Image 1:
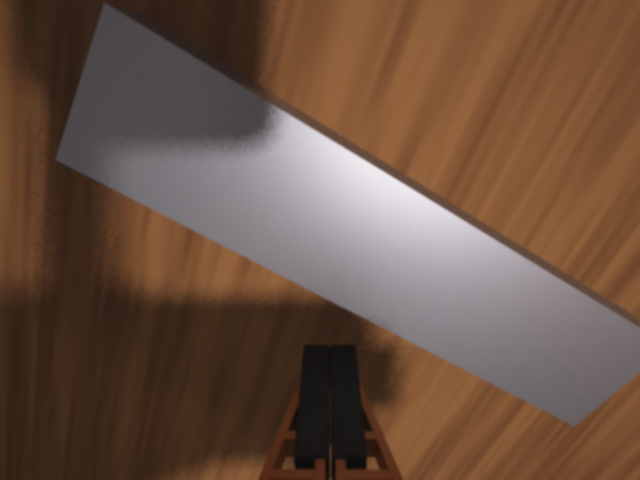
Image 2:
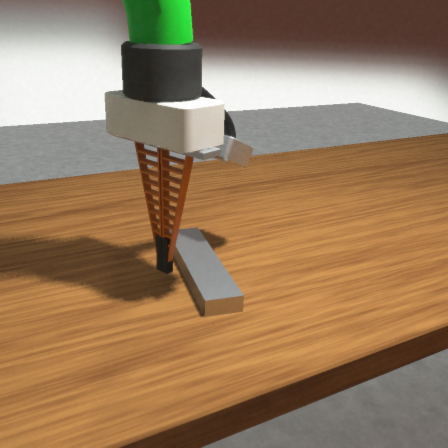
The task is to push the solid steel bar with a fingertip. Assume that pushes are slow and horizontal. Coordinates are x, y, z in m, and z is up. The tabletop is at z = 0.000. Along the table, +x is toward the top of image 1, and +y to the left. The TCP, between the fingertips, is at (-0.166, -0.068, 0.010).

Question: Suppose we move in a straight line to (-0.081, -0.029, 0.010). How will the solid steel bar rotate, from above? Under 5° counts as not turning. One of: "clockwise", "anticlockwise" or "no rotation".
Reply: clockwise

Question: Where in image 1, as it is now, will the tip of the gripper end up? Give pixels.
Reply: (148, 27)

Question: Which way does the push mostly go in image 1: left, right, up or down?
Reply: up

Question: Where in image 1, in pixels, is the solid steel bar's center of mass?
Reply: (387, 247)
